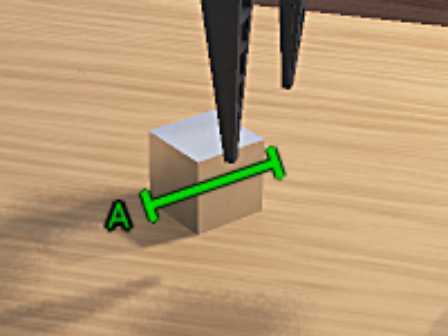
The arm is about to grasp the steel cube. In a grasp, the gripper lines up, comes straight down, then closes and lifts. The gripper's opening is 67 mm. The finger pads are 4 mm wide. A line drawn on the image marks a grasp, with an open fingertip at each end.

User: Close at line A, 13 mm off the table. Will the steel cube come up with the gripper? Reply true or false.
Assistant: true
